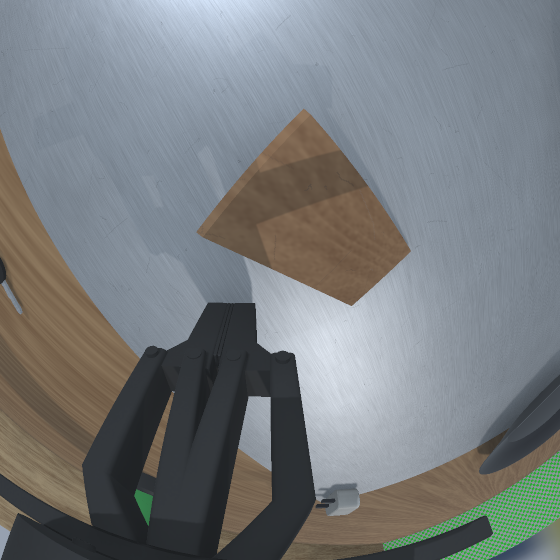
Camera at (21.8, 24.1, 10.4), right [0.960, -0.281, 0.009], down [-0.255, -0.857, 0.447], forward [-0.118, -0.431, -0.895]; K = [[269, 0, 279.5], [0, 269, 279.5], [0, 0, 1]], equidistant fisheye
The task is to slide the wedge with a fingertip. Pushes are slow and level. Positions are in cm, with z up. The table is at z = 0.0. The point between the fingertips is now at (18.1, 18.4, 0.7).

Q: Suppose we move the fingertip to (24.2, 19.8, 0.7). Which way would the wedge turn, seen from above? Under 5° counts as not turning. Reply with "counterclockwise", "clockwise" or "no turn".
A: counterclockwise

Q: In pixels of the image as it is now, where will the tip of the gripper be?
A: (366, 249)

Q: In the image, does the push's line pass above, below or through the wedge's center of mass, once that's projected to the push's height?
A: Below it
